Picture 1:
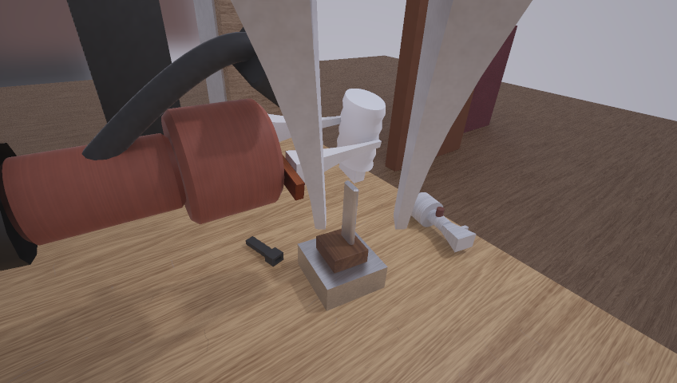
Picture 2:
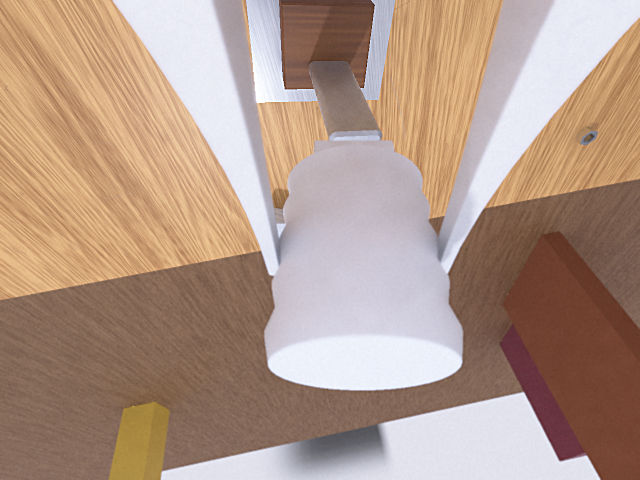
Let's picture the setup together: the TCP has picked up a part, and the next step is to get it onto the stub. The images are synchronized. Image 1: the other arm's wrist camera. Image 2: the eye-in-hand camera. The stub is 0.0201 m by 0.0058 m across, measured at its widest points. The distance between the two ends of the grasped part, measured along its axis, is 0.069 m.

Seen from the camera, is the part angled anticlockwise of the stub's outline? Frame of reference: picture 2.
Yes
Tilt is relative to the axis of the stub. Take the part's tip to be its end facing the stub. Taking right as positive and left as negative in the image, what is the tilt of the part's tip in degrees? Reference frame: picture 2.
9°
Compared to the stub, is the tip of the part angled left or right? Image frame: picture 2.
Right.
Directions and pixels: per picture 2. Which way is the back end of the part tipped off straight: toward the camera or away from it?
The back end is tipped toward the camera.
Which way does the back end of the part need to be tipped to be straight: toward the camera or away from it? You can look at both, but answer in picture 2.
The back end needs to be tipped away from the camera.
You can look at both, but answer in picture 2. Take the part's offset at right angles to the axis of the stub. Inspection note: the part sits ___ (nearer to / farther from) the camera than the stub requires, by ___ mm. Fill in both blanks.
Nearer to, 6.4 mm
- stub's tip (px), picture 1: [351, 184]
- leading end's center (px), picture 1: [351, 173]
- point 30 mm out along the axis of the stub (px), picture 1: [353, 154]
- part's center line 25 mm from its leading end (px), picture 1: [355, 149]
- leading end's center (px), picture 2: [353, 153]
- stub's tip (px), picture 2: [356, 140]
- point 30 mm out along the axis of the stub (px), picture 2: [377, 194]
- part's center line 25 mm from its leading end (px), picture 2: [355, 206]
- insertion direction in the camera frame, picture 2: [-0.17, -0.74, 0.65]
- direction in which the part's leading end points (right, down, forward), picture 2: [0.01, -0.74, 0.67]
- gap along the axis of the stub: 15.0 mm
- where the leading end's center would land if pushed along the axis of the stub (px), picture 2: [344, 129]
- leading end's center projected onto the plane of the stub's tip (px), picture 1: [350, 188]
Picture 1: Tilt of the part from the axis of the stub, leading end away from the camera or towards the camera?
away
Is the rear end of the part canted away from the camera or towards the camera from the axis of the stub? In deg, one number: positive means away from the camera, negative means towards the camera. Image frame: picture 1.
-9
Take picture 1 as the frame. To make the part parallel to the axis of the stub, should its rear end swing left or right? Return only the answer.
left
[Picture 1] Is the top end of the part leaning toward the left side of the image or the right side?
Right side
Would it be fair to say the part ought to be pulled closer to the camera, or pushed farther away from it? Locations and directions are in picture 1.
pushed
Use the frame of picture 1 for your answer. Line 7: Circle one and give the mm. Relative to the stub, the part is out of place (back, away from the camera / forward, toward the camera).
Forward, toward the camera, 6.9 mm
